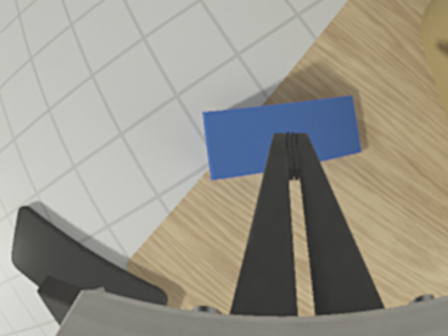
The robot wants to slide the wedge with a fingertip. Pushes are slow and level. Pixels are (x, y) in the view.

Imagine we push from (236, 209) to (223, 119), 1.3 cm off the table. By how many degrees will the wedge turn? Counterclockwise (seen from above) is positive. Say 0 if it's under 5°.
-37

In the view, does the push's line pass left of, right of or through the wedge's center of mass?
Left of it

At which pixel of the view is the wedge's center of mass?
(267, 138)

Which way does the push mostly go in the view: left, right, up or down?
up
